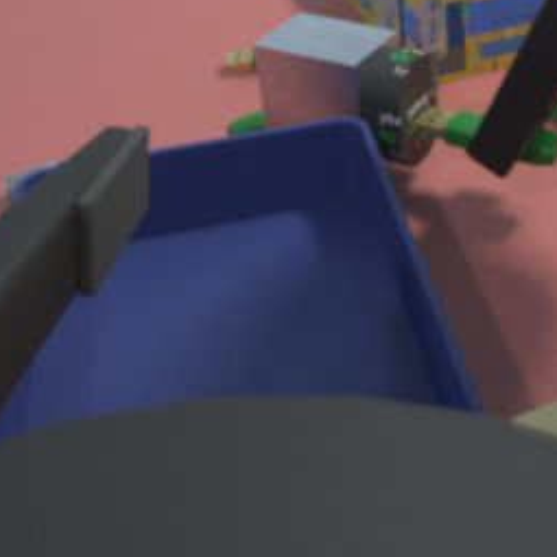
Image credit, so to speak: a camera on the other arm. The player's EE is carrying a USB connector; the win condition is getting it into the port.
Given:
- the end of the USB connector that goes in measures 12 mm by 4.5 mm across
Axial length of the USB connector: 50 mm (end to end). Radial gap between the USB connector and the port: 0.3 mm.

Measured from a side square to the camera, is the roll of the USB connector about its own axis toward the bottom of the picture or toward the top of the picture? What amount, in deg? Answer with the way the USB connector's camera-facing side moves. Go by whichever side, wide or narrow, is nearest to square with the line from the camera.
Unclear from this view: somewhere between 11° down and 41° down. I'd look again from closer, or from another side.

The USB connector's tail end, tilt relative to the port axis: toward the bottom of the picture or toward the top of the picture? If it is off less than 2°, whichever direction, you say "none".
none

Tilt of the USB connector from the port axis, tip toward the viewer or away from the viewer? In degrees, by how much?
0°

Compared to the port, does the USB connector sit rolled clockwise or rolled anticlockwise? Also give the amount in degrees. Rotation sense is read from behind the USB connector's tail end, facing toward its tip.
Unclear from this view: somewhere between 4° clockwise and 26° anticlockwise. I'd look again from closer, or from another side.
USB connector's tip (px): [421, 119]
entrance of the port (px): [420, 119]
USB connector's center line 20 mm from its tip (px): [473, 131]
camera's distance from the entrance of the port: 33.2 cm
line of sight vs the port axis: 64°

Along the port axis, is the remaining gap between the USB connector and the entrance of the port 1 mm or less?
yes
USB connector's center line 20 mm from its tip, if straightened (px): [473, 131]
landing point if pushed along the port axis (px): [420, 119]
